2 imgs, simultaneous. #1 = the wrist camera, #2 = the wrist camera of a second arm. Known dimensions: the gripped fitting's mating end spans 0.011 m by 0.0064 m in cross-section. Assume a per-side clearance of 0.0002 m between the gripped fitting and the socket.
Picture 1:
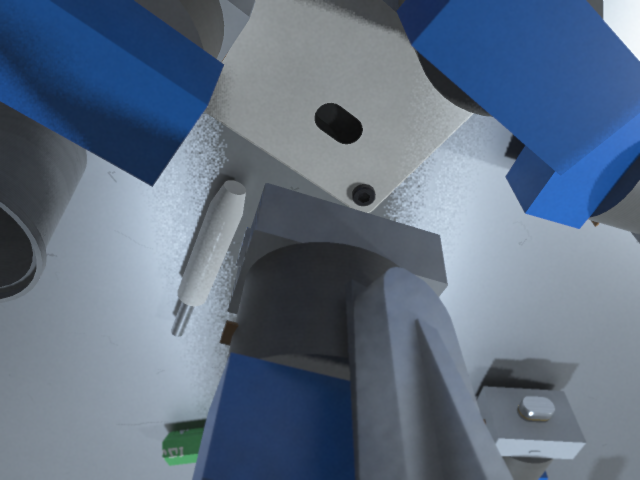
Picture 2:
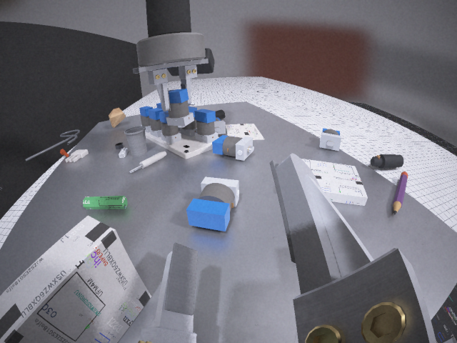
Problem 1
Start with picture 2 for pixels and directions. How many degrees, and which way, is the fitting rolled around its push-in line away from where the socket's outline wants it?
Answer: 19° counterclockwise.

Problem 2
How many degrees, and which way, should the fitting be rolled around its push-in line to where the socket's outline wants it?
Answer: 19° clockwise.

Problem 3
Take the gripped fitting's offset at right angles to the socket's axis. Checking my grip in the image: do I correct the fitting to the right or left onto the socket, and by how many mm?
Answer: Right, 3.1 mm

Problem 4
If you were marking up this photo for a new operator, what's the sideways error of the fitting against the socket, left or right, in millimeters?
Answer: Left, 3.1 mm

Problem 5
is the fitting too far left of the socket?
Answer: yes

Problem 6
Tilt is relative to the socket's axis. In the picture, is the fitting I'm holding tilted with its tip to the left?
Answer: No

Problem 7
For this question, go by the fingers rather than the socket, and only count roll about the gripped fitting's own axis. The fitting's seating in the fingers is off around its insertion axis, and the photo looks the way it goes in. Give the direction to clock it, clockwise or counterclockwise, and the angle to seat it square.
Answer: clockwise, 19°

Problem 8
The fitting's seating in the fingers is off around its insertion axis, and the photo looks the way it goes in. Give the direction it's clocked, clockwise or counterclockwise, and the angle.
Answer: counterclockwise, 19°

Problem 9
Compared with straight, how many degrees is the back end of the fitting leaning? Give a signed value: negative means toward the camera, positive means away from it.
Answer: -3°

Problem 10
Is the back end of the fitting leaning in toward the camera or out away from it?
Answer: toward

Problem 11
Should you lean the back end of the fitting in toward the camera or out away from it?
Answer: away

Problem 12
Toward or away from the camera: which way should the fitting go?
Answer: Away from the camera

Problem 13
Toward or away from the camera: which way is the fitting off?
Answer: Toward the camera
